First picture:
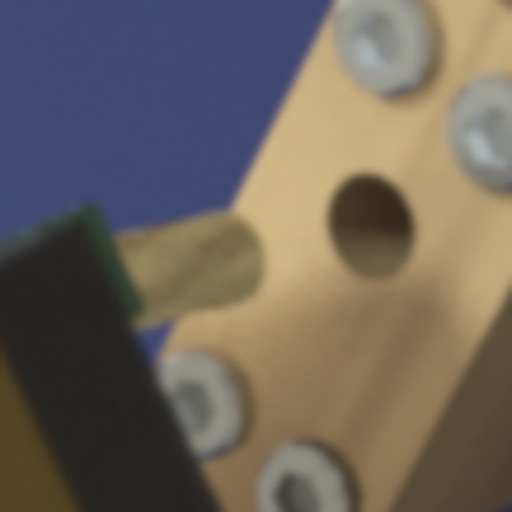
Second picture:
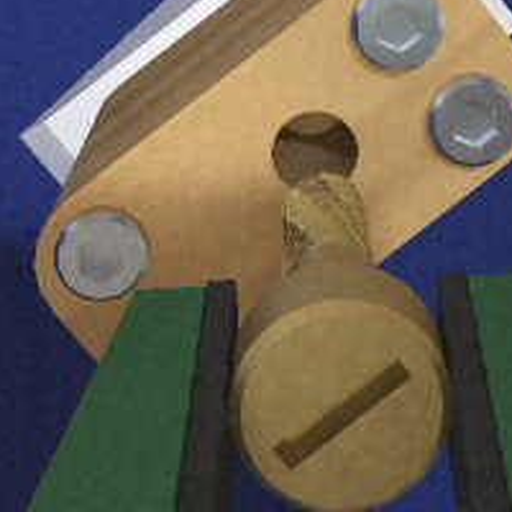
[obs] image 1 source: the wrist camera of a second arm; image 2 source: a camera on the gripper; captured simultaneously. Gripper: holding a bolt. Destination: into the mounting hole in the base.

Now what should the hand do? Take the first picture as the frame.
It's lined up and straight, so slide it straight in.
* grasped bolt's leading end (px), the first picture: (231, 257)
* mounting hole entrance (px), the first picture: (370, 226)
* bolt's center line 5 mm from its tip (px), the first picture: (170, 272)
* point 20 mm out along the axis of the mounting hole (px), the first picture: (139, 285)
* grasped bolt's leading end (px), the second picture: (323, 210)
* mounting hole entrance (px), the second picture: (315, 153)
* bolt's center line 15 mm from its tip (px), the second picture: (332, 308)
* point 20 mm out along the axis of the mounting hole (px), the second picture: (325, 260)
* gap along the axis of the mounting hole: 12.5 mm
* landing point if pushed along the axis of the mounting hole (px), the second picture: (317, 150)
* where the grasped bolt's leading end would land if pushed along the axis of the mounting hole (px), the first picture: (371, 221)
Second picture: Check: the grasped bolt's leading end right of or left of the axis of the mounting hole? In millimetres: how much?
right, 0.2 mm
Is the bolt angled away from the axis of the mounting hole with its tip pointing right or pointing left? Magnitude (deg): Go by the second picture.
right, 0.2°
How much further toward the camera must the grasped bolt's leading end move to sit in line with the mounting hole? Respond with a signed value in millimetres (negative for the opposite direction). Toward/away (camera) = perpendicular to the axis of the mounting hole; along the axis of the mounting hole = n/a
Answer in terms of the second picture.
-0.2
